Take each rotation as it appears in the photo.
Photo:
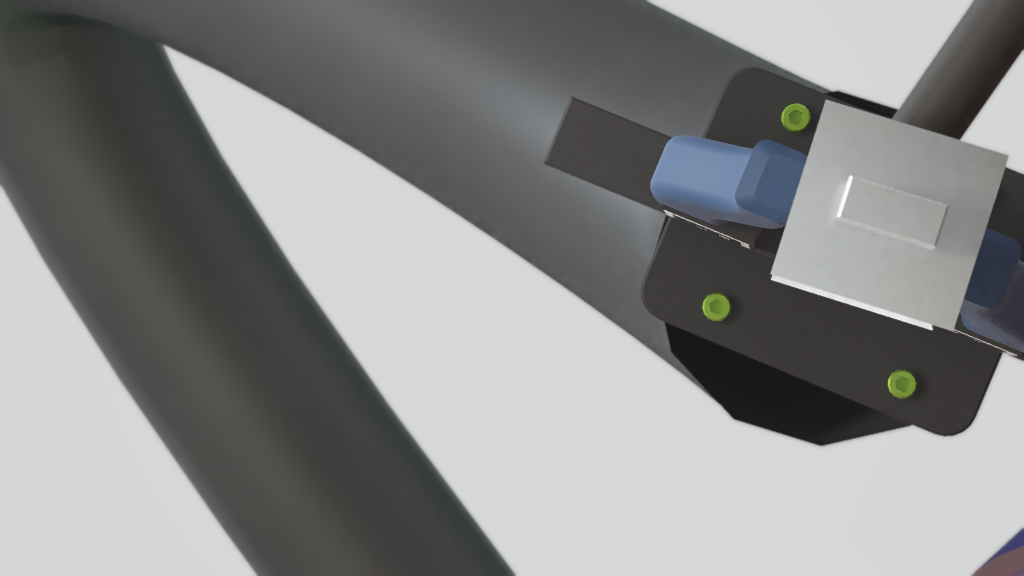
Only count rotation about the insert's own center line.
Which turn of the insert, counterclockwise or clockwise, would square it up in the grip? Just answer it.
Clockwise
